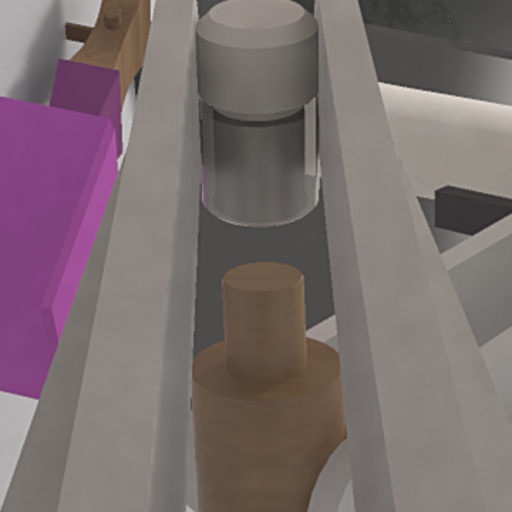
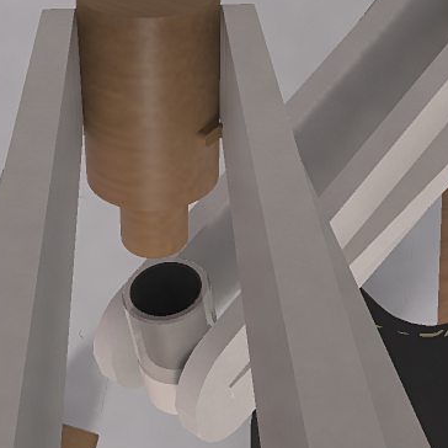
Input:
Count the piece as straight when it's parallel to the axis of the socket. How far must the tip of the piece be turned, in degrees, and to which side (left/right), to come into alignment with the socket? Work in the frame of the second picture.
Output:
9 degrees, right
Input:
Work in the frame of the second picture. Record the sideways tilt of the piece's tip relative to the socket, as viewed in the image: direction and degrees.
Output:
Left, 9°
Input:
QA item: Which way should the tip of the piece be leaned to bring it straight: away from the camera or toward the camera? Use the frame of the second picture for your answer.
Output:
The tip should be leaned 6° away from the camera.
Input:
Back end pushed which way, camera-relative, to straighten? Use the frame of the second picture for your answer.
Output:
Toward the camera.
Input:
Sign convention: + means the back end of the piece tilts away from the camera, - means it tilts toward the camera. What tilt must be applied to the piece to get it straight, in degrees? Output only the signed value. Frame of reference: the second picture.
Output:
-6
